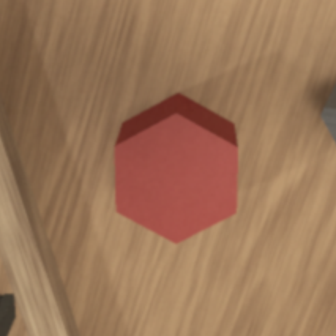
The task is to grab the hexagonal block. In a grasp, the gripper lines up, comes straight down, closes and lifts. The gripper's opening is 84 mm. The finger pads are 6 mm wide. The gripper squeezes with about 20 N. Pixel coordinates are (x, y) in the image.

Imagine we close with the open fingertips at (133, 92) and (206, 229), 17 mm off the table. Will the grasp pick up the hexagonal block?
Yes.
